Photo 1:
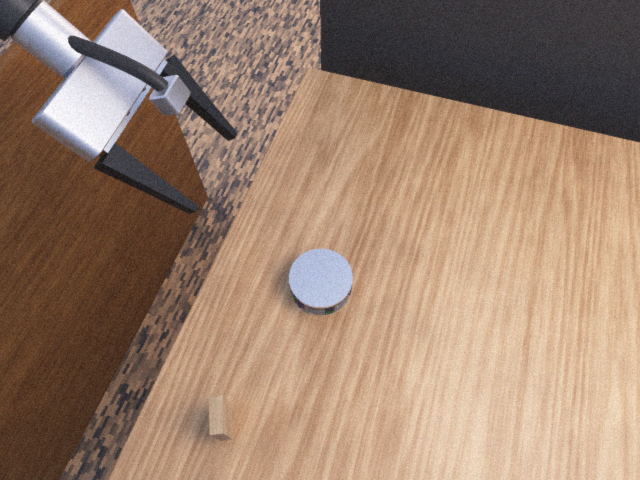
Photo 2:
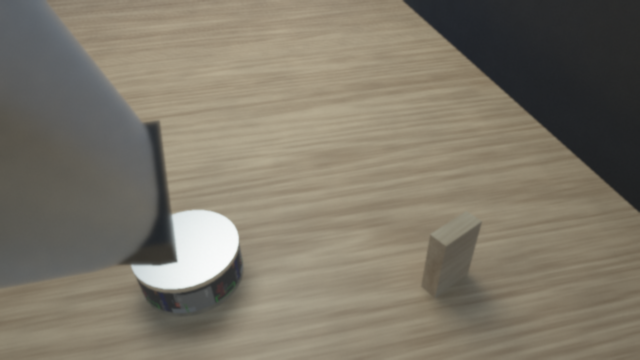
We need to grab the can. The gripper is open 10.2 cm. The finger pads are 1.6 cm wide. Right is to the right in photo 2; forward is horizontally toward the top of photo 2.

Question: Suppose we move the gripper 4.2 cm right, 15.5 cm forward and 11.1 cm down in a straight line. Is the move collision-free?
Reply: Yes.
